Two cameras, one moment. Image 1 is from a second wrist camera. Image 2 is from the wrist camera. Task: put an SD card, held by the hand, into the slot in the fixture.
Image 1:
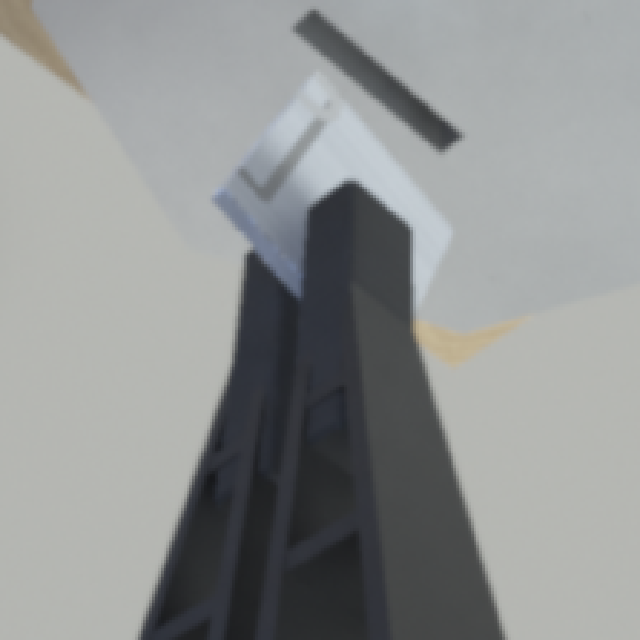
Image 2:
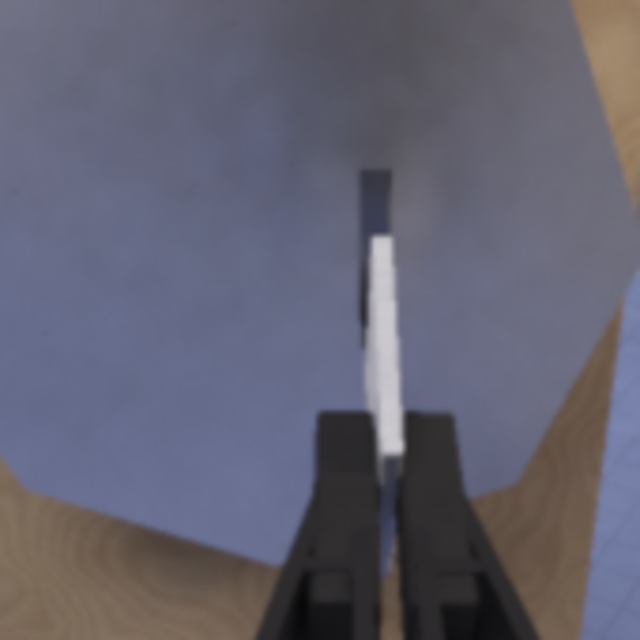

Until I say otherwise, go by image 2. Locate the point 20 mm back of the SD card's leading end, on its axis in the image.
(382, 433)

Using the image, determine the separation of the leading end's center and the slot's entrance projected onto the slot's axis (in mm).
14.1 mm

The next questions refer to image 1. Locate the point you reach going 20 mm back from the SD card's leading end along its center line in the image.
(333, 233)

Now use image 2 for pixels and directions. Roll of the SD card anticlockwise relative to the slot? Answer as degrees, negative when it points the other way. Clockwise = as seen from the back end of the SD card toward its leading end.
-2

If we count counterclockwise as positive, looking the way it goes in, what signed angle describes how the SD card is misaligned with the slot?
-2°

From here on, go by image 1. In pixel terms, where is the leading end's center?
(381, 156)

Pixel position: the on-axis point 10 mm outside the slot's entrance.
(379, 133)

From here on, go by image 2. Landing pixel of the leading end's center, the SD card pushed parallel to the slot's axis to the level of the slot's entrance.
(375, 260)

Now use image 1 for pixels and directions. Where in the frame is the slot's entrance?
(379, 83)

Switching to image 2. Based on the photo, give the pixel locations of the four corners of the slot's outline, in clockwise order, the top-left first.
(359, 169), (391, 169), (389, 348), (360, 349)

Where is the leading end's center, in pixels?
(377, 308)

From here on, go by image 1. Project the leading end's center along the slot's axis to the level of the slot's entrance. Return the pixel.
(381, 85)

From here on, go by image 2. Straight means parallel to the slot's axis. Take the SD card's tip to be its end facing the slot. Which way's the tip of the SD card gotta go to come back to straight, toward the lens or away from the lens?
Away

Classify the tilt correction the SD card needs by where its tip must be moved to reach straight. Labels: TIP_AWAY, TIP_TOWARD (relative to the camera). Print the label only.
TIP_AWAY

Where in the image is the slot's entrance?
(375, 263)

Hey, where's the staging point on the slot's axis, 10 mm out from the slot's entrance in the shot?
(376, 296)

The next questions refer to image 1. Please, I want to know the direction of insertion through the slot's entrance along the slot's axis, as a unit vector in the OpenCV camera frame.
[0.00, -0.65, 0.76]

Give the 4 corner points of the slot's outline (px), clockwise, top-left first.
(289, 28), (313, 8), (465, 135), (441, 154)

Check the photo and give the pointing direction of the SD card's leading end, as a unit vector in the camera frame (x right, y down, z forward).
[0.24, -0.43, 0.87]
